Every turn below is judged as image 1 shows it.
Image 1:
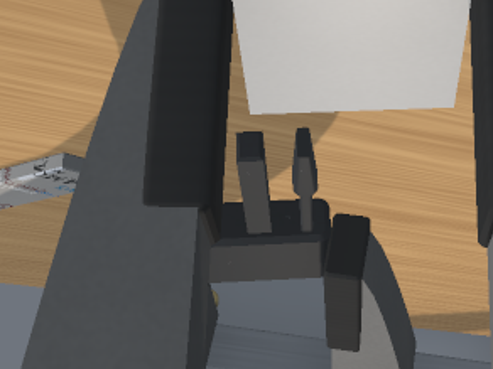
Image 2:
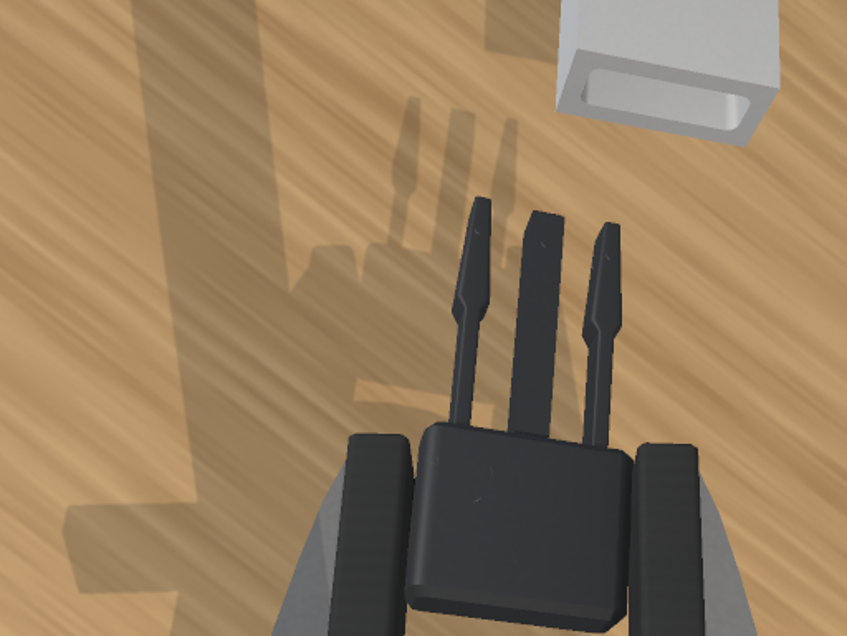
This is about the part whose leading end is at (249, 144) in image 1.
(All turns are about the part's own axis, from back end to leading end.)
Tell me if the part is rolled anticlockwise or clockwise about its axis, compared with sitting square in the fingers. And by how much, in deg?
12 degrees anticlockwise
